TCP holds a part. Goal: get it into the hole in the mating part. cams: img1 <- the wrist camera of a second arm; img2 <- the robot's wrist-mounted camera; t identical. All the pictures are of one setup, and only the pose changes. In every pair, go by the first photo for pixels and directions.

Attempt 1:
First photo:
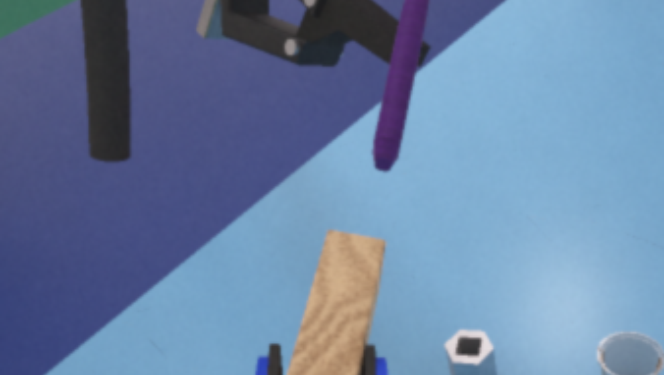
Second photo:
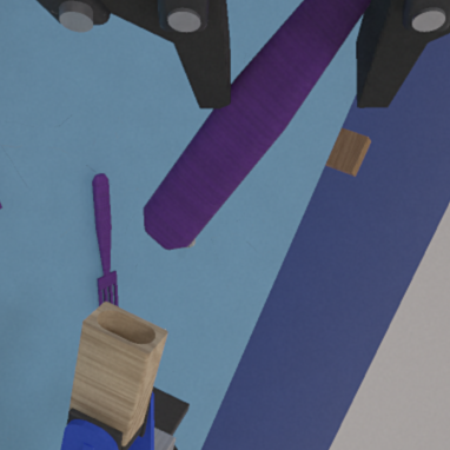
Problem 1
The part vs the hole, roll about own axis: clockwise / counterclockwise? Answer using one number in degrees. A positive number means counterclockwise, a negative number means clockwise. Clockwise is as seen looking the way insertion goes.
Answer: +2.0
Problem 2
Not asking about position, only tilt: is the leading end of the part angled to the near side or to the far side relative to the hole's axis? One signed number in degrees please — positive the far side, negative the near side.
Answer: +20.6
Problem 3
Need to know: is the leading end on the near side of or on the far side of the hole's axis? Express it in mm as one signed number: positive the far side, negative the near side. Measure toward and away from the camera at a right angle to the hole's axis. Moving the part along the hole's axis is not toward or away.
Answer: -2
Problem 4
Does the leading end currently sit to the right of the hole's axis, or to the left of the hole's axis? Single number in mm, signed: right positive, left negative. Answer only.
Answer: +1
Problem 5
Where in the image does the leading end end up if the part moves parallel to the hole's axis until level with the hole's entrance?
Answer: [361, 256]
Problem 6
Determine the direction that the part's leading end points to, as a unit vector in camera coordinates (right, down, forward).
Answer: [-0.20, 0.95, -0.25]
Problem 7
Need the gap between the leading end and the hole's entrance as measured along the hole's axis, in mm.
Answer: 27 mm

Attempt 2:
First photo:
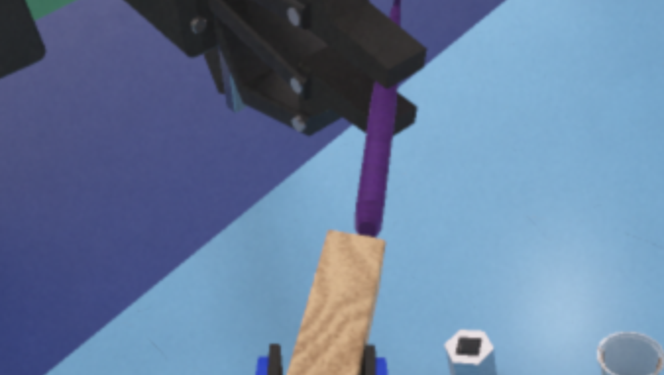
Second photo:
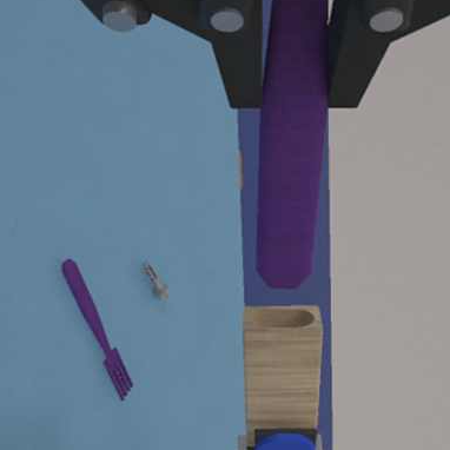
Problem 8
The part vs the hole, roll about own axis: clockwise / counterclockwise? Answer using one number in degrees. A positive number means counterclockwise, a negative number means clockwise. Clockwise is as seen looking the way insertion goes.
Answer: 0.0
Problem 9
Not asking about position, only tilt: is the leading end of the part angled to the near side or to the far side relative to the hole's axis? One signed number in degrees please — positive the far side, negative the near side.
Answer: +1.9
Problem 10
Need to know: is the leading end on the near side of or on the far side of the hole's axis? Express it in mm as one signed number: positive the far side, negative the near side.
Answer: 0
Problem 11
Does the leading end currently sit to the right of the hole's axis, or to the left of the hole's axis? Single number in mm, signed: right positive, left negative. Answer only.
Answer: +1
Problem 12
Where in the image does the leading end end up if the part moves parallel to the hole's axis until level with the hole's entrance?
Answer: [359, 262]
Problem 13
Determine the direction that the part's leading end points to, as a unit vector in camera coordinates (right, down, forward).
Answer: [-0.12, 0.83, -0.55]
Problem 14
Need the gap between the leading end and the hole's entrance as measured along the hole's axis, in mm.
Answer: 8 mm

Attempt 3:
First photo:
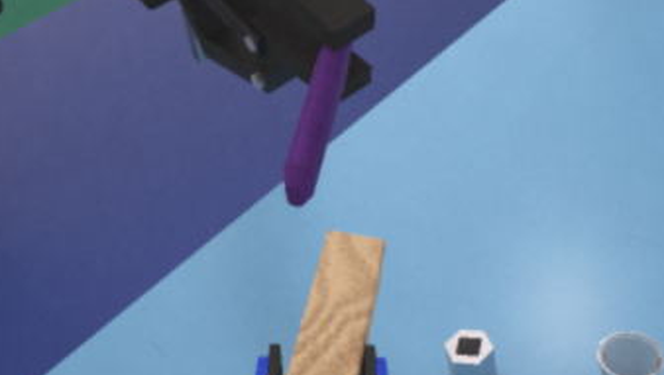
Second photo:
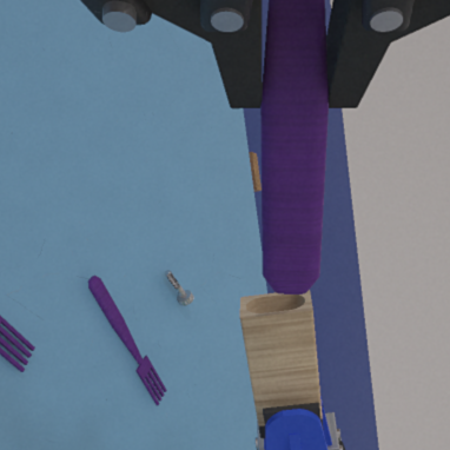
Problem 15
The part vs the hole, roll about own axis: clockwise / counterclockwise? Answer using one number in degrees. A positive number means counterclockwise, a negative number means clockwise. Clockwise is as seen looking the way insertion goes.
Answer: -3.3
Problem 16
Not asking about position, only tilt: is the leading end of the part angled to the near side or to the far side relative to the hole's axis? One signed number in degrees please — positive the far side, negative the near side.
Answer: +6.6
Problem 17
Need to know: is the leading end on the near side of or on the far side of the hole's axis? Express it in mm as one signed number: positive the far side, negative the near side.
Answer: -2
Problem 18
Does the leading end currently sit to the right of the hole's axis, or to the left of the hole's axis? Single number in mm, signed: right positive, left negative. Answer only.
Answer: -17
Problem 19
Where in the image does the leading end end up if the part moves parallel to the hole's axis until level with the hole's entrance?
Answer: [281, 235]
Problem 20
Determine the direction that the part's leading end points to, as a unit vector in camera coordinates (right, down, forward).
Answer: [-0.20, 0.86, -0.47]
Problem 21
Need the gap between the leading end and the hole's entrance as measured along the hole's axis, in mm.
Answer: 11 mm

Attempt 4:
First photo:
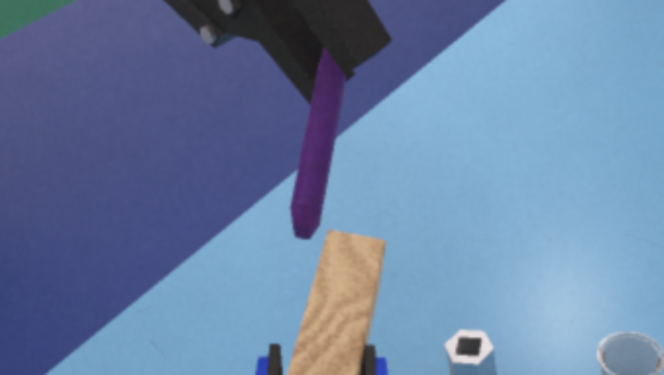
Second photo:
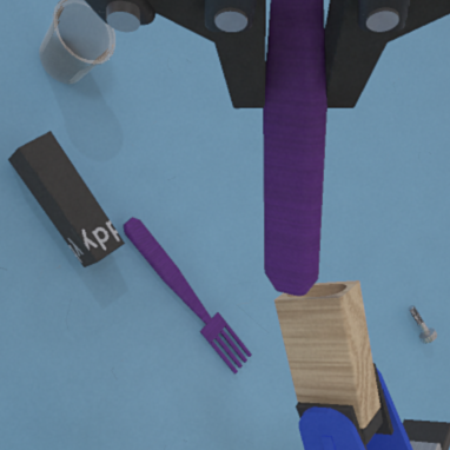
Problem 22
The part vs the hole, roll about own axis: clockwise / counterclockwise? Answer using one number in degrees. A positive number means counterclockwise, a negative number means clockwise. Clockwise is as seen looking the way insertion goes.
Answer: +0.8
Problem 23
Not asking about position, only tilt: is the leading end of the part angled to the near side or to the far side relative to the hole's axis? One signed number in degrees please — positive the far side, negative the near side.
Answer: +15.7
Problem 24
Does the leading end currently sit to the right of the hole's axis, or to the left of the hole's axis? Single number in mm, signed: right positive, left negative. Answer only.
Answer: -13
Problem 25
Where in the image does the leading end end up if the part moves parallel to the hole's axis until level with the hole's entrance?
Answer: [296, 249]
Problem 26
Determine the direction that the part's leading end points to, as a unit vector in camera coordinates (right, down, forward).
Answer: [-0.15, 0.93, -0.33]
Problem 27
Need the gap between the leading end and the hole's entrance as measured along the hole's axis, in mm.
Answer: 5 mm

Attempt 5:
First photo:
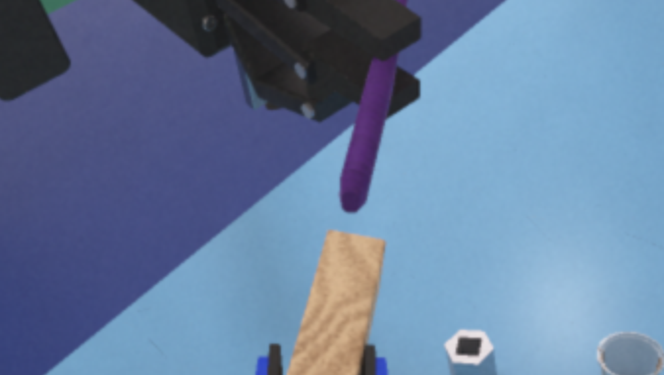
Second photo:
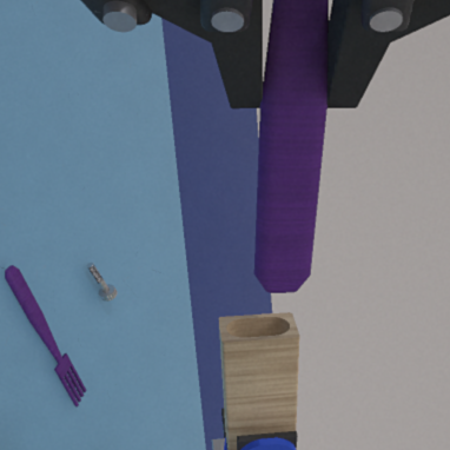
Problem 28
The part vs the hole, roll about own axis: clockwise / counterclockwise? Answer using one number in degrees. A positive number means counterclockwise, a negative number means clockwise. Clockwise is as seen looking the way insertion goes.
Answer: +1.4
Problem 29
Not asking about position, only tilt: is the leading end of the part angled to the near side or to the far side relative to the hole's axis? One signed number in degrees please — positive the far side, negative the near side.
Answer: +2.8
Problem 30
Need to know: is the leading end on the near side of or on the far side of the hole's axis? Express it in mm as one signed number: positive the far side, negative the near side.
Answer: -5
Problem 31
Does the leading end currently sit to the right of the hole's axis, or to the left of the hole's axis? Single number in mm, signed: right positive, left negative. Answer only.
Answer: -4
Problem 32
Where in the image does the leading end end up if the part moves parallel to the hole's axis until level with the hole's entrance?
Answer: [339, 244]
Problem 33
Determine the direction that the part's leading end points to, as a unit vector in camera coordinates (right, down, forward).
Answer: [-0.20, 0.82, -0.53]
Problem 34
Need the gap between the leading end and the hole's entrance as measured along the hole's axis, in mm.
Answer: 12 mm
